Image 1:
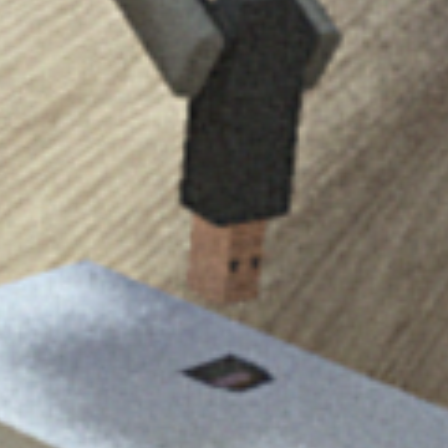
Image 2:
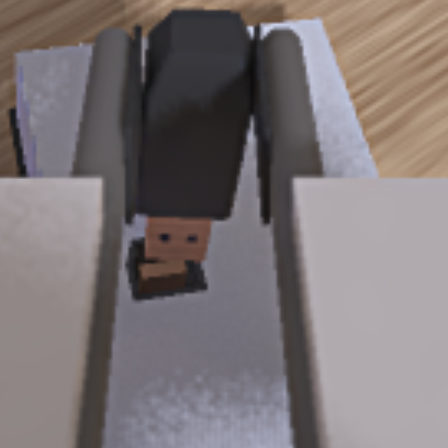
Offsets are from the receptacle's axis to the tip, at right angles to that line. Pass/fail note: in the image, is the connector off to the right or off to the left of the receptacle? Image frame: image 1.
Off to the left

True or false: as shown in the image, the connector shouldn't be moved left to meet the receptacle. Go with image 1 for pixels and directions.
True

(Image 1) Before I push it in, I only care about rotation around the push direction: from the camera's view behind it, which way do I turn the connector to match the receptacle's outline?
Counterclockwise

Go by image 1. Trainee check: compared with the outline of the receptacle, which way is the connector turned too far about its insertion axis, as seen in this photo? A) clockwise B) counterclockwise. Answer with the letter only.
A

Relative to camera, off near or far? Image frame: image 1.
Far
